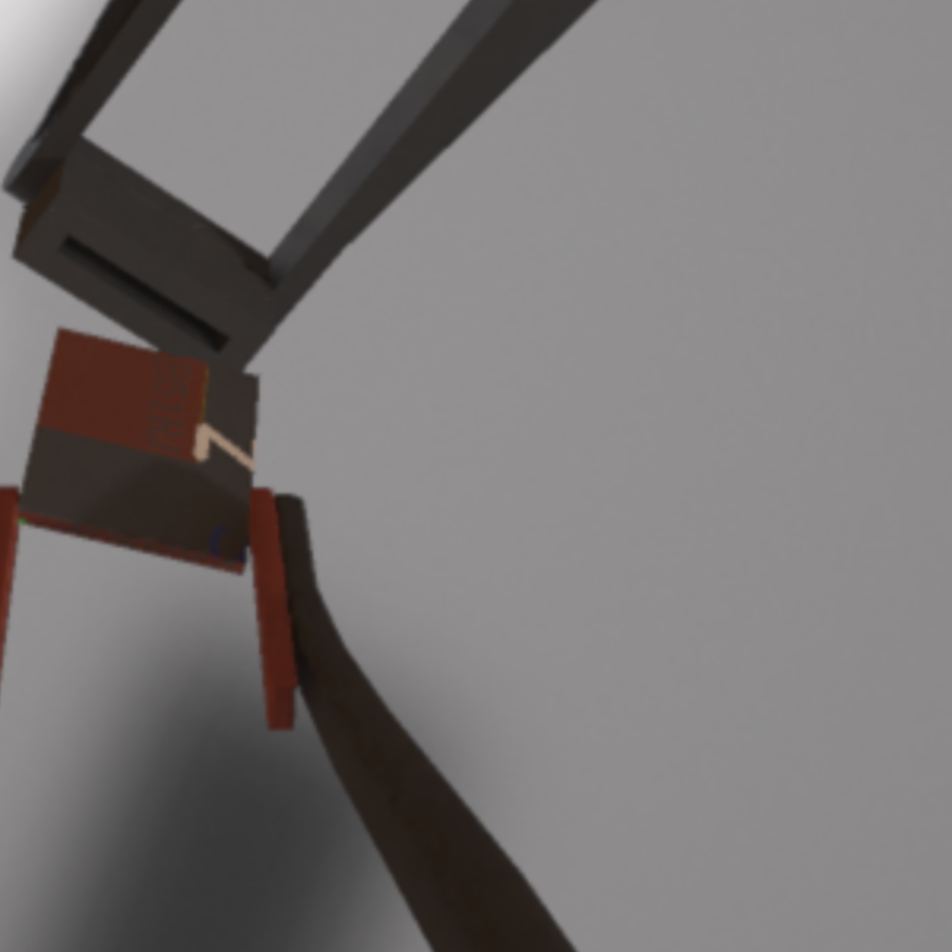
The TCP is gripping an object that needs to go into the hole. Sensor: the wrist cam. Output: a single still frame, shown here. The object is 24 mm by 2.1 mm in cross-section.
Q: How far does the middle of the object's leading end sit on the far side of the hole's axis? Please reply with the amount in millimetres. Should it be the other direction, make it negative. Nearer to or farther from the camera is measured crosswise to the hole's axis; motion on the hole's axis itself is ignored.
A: -1
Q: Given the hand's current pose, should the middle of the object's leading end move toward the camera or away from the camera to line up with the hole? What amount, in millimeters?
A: 1 mm away
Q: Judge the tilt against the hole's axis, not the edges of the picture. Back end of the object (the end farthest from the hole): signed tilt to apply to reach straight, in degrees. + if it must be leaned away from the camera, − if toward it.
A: -8.6°
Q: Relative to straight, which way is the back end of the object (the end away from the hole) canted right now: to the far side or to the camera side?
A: Far side
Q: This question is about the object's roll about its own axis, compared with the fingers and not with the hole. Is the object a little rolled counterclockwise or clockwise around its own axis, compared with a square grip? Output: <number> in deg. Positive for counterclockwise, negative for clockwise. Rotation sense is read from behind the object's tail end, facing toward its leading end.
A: -12.4
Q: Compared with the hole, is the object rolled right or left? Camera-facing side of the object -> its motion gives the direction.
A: Left
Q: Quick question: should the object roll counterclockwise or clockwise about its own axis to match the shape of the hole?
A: Clockwise
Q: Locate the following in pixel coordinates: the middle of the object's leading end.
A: [157, 357]
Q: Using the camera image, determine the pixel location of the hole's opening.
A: [144, 294]
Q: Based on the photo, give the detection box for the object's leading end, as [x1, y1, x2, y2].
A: [54, 325, 260, 388]
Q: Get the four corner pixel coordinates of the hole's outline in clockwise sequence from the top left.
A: [68, 234], [231, 338], [218, 354], [55, 250]
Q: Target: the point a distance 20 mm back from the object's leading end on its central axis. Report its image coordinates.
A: [141, 467]
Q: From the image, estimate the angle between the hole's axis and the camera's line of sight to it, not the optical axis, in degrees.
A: 25.7
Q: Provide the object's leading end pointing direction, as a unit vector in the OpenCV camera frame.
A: [0.07, -0.53, 0.85]
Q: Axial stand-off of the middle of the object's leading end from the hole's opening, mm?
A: 18 mm
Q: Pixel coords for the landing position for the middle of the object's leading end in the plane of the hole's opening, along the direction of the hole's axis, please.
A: [160, 290]
